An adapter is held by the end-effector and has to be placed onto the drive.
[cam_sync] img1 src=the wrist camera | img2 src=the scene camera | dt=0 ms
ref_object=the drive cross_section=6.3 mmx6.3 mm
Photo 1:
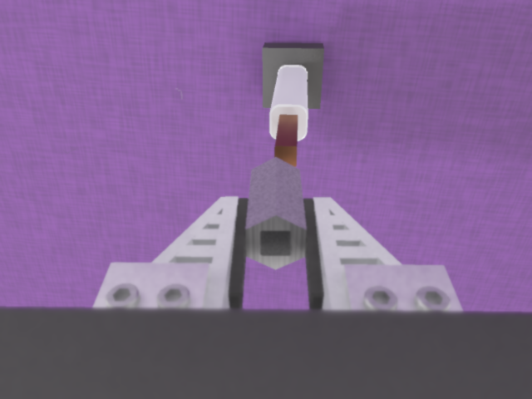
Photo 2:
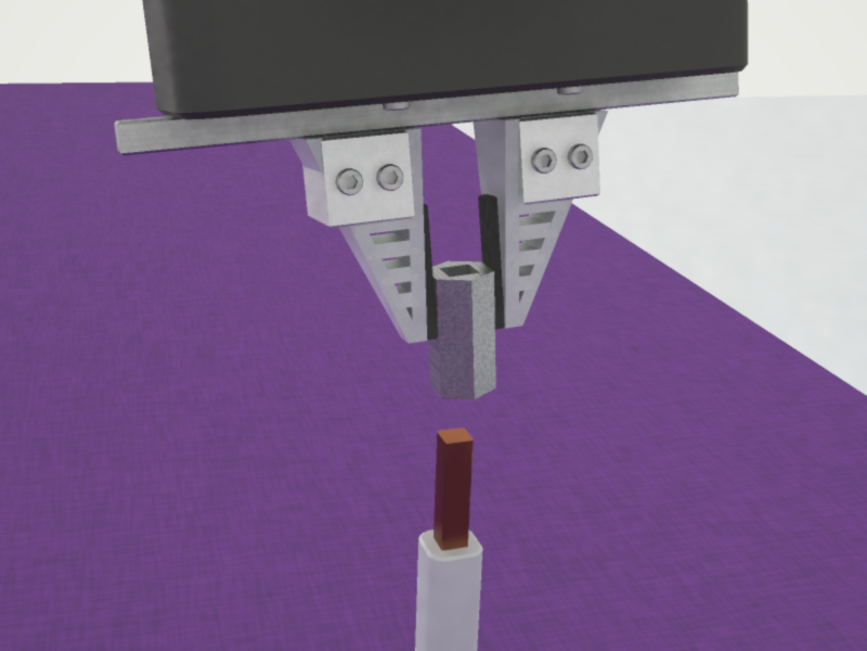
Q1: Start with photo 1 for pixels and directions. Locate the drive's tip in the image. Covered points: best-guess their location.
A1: x=285, y=156
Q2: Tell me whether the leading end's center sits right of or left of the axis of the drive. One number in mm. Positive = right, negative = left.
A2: -2.1
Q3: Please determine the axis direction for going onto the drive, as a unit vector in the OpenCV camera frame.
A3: [0.08, -0.51, 0.86]
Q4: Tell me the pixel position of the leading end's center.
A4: x=275, y=181
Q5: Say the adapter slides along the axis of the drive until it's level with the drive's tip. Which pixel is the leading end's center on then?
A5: x=277, y=164
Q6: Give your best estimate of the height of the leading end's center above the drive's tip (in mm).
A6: 9.9
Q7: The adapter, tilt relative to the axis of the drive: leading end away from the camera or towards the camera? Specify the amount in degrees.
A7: 1 deg towards
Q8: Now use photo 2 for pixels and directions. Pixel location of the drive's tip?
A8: x=455, y=435
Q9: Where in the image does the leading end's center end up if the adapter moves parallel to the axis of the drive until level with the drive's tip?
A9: x=460, y=429
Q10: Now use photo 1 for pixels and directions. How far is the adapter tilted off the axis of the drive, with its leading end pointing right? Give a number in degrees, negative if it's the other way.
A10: -4
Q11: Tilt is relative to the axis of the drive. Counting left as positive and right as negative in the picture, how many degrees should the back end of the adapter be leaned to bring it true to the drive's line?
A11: 4°
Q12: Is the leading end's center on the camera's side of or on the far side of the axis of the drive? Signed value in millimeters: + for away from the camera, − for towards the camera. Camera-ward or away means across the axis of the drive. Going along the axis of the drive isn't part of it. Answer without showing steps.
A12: 2.8
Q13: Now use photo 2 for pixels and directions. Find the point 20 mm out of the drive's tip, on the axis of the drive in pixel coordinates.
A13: x=458, y=349
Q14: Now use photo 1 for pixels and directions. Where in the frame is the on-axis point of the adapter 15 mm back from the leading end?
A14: x=275, y=212
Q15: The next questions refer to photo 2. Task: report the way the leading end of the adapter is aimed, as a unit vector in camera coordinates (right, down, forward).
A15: [0.04, 0.94, 0.35]
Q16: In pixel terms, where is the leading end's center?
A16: x=462, y=387
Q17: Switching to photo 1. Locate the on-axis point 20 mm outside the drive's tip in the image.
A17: x=282, y=191
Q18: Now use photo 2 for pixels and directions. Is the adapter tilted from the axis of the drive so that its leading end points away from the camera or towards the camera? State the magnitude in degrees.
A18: 0 deg
